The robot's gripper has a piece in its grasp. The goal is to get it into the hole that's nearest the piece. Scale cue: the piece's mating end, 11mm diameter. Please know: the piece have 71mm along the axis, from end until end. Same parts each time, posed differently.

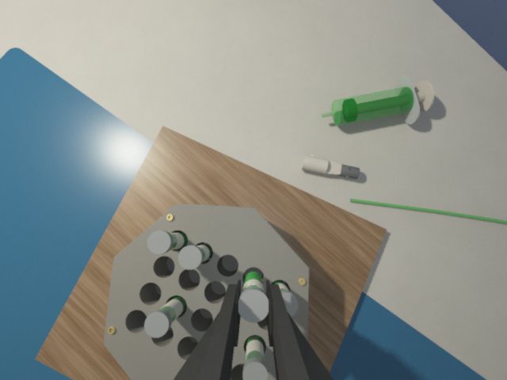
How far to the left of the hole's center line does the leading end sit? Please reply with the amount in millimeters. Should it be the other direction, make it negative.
0.0
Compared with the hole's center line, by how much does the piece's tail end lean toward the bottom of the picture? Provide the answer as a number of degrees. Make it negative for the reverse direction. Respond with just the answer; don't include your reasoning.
0.0
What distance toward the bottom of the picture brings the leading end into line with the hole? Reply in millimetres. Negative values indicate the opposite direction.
0.0
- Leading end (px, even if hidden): (253, 279)
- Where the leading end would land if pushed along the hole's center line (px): (253, 278)
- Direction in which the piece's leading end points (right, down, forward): [0.00, 0.15, 0.99]

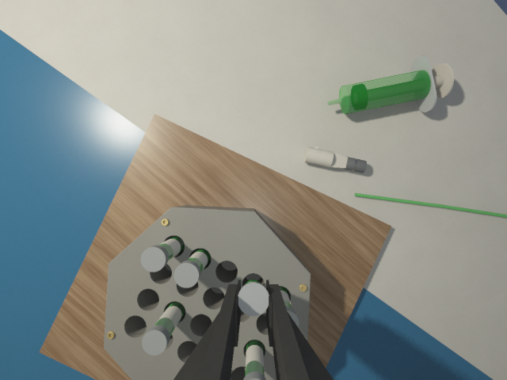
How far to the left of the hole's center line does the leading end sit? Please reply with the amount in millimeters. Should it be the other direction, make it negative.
0.1
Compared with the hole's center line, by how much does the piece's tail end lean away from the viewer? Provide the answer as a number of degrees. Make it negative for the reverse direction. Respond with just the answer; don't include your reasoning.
-14.1
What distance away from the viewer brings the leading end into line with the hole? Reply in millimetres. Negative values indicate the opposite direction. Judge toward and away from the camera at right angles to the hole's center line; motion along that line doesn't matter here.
-1.5
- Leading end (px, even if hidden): (253, 288)
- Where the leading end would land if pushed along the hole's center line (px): (253, 286)
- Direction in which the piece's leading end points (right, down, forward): [0.00, 0.26, 0.97]

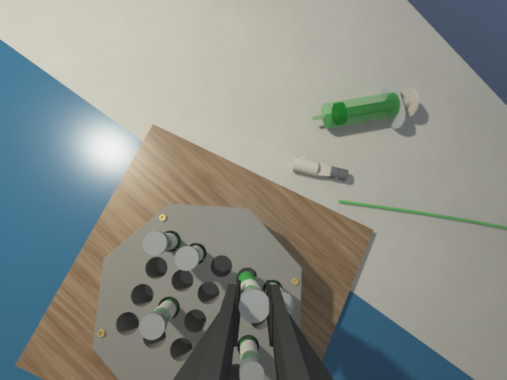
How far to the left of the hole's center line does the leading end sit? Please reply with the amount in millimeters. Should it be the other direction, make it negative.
0.7
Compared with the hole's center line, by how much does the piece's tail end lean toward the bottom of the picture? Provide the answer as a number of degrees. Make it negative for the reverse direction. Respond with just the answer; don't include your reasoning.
0.2
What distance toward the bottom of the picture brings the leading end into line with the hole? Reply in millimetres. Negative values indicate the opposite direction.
0.5
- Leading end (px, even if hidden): (246, 279)
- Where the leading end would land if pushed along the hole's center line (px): (246, 277)
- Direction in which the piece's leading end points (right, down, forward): [-0.07, 0.15, 0.99]

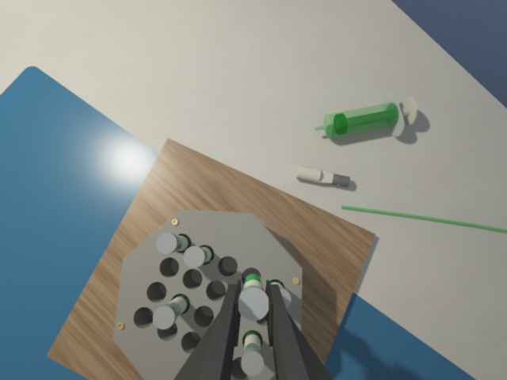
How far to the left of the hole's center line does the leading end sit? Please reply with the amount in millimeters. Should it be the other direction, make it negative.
-1.5
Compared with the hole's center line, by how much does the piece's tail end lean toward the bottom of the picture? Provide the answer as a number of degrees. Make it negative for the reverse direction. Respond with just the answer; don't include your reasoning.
0.0
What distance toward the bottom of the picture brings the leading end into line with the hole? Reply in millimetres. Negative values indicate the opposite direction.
0.0
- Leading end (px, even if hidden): (253, 282)
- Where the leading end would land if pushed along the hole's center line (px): (253, 277)
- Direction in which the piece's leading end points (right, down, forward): [0.00, 0.18, 0.98]

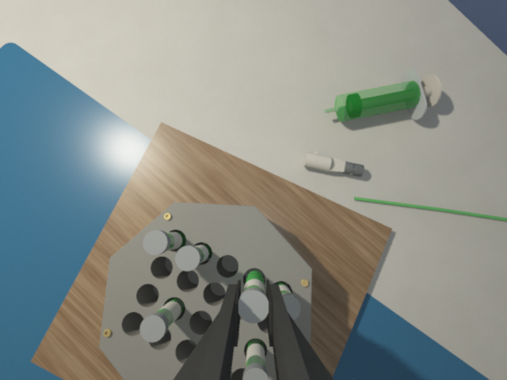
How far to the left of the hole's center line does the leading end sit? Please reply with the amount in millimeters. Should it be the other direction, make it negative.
-0.5
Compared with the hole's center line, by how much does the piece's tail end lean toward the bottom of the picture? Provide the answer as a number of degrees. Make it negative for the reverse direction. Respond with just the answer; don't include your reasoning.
0.4
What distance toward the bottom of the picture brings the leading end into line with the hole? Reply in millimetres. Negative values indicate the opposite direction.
0.3
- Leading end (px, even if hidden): (255, 279)
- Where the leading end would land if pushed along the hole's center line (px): (255, 279)
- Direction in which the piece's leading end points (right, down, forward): [0.02, 0.14, 0.99]

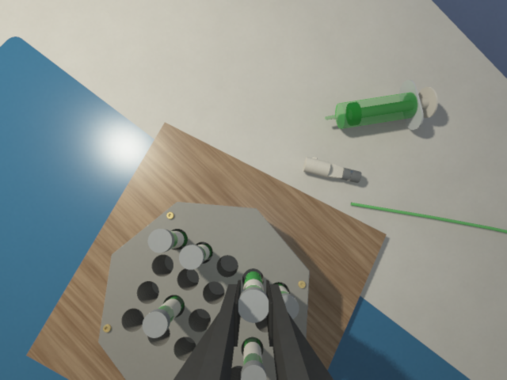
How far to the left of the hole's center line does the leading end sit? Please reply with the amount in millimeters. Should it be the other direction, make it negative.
-0.2
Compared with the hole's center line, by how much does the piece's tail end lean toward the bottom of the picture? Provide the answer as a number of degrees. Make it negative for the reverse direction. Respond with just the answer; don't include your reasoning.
-0.1
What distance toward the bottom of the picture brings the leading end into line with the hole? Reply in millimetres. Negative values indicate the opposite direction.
0.7
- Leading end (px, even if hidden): (253, 279)
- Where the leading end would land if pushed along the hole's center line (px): (253, 278)
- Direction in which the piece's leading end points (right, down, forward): [0.00, 0.15, 0.99]

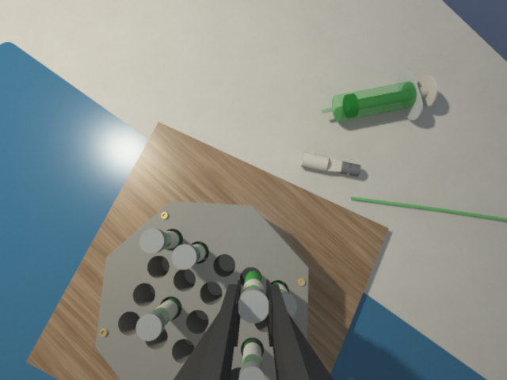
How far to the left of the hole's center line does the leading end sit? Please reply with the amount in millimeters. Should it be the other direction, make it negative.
-1.6
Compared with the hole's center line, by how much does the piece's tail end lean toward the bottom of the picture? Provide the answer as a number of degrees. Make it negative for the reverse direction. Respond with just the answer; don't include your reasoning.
0.6
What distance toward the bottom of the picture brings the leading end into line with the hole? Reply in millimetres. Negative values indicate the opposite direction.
-0.4
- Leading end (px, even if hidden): (253, 279)
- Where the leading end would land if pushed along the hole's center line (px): (253, 279)
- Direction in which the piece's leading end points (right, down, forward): [0.00, 0.14, 0.99]
